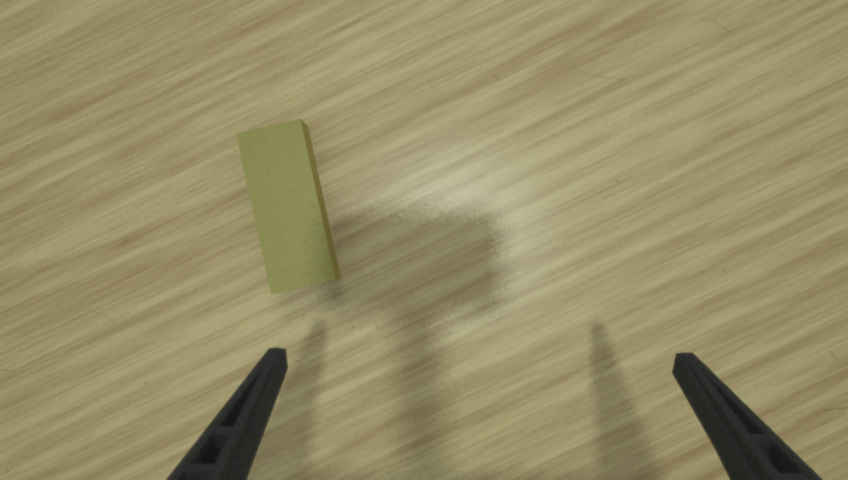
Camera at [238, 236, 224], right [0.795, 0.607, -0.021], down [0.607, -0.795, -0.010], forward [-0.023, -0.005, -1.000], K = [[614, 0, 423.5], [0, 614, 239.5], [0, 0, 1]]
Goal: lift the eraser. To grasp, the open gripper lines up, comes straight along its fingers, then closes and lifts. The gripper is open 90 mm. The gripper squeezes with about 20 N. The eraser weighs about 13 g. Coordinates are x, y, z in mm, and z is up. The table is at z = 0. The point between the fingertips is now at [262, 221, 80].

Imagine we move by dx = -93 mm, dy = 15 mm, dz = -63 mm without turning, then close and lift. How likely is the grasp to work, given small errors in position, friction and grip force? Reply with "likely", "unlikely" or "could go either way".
unlikely

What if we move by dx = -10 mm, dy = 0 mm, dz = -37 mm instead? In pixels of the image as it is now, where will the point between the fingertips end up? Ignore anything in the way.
[442, 315]

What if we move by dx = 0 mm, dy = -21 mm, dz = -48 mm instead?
[426, 385]
